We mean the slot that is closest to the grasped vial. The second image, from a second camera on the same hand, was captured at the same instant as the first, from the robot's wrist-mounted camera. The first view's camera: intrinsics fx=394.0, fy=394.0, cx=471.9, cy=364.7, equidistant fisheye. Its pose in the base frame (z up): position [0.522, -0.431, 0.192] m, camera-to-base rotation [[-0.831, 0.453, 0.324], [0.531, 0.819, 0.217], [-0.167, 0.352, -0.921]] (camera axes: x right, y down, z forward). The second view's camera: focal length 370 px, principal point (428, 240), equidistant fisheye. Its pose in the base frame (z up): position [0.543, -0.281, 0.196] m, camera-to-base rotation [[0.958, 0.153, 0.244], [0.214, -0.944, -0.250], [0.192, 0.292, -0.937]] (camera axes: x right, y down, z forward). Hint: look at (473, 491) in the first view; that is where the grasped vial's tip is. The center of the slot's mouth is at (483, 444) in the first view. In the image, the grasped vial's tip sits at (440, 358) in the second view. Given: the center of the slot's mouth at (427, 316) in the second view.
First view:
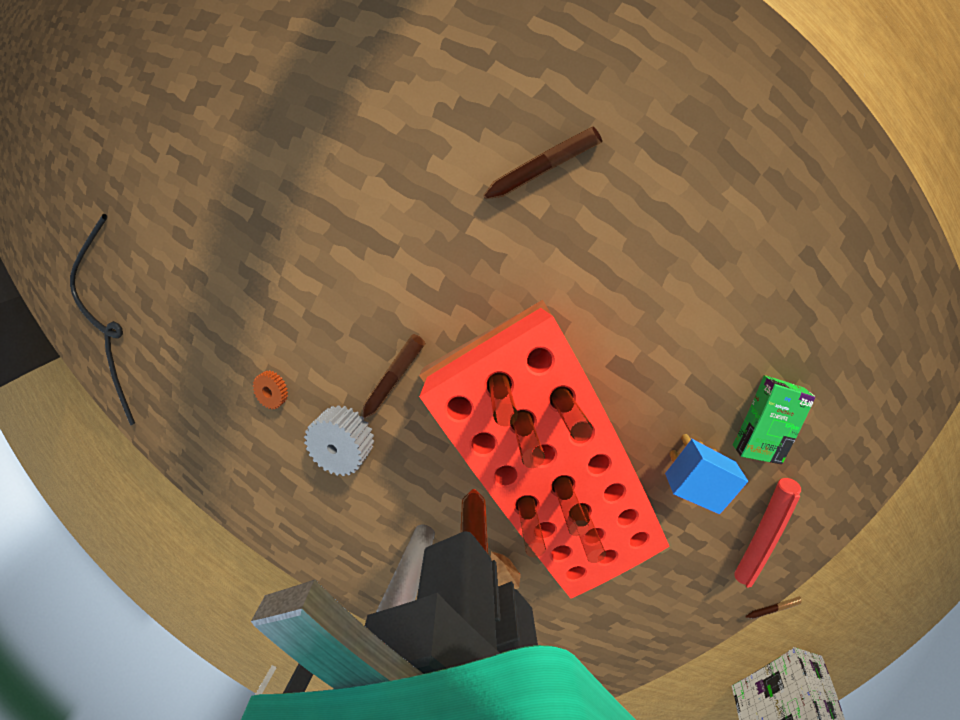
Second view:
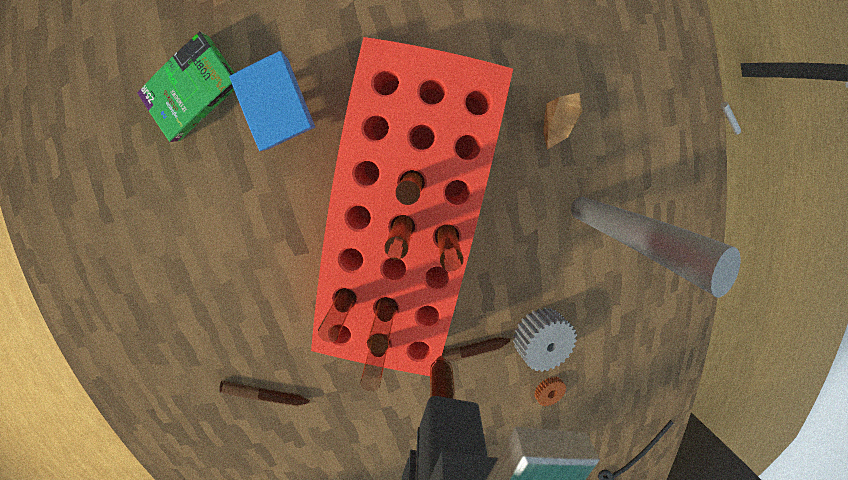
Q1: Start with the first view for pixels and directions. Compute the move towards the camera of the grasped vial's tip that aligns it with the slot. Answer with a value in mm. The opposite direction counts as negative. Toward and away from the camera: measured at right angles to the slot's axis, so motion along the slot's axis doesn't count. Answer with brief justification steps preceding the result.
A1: The first view: tip at (473, 491), slot at (483, 444)
The second view: tip at (440, 358), slot at (427, 316)
Let g be the gap along the axis, d the offset away from the first view's camera, and s the offset to the right in the first view
s ≈ -4.7 mm
In the first view it looks 17.7 mm out along the axis: 0.44 g + 0.9 d + 0.03 s = 17.7
In the second view it looks 16.8 mm out along the axis: 0.45 g - 0.66 d - 0.6 s = 16.8
Solving: g = 35.0 mm, d = 2.7 mm
=> +2.7
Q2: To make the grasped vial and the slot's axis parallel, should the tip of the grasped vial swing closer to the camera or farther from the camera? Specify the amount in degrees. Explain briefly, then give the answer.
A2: If it were straight, the grasped vial would be seen about 33° from end-on
It's seen about 33° from end-on
Its back end leans 33 - 33 = 0°
=> 0°
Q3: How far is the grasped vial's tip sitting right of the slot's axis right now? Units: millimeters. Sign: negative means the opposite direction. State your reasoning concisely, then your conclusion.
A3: Tip at (473, 491), slot at (483, 444)
Gap along the axis ≈ 34.9 mm
Pushed straight in, it lands at (473, 449)
Its miss has a component of 10.4 px left
Scale that way ≈ 2.19 px/mm
Offset = 10.4 / 2.19 = 4.7 mm
=> -4.7
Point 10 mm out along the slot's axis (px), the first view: (484, 454)
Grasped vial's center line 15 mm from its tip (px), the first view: (473, 514)
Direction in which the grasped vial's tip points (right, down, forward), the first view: [0.00, -0.26, 0.97]
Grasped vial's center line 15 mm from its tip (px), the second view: (441, 379)
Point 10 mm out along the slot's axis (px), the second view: (427, 326)
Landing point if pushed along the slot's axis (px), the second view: (438, 319)
